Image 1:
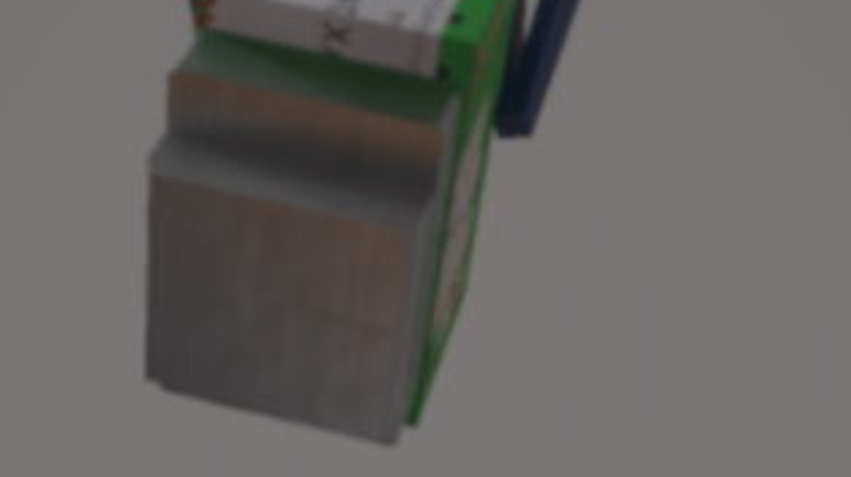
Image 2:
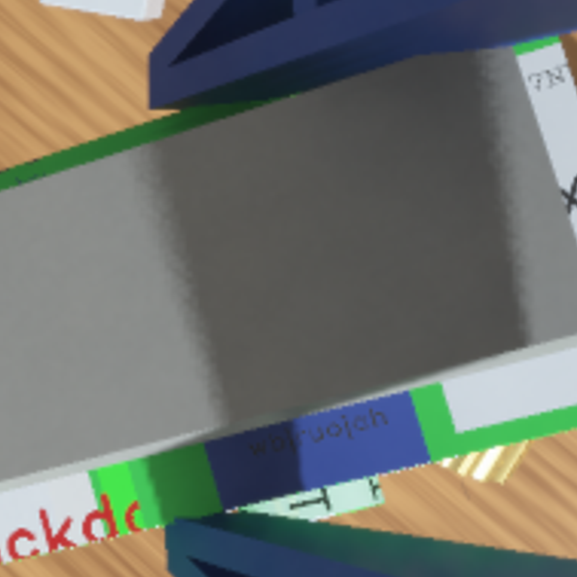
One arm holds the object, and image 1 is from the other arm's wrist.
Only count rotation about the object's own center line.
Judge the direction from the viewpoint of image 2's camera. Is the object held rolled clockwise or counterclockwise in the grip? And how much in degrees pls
14 degrees counterclockwise
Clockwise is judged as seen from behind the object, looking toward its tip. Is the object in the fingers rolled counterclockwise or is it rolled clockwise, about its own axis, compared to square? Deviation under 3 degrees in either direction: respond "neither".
Counterclockwise
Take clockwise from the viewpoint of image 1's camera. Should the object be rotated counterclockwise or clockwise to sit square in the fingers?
Counterclockwise
